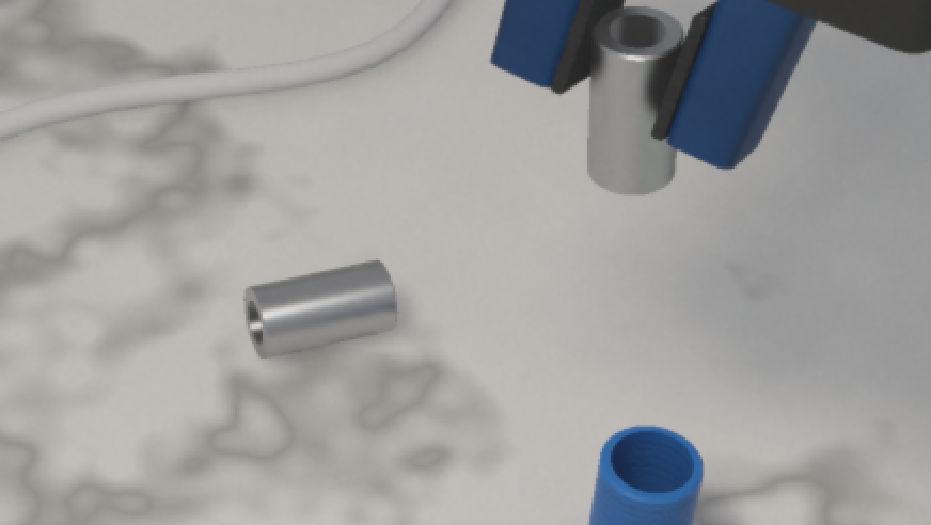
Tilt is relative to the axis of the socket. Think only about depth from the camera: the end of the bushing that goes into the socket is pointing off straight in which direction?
Toward the camera

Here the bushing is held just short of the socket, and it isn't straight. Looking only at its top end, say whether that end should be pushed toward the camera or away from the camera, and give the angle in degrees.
Toward the camera, 2°

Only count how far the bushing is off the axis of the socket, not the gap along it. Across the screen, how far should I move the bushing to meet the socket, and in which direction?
8 mm to the right

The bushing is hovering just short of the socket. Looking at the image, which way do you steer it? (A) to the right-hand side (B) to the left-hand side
A

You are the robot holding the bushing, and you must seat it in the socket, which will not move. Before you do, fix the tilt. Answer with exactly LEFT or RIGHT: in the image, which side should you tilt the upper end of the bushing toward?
RIGHT

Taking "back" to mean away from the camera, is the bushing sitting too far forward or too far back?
too far back

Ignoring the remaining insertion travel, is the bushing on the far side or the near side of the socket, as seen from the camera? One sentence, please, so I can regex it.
It is on the far side.
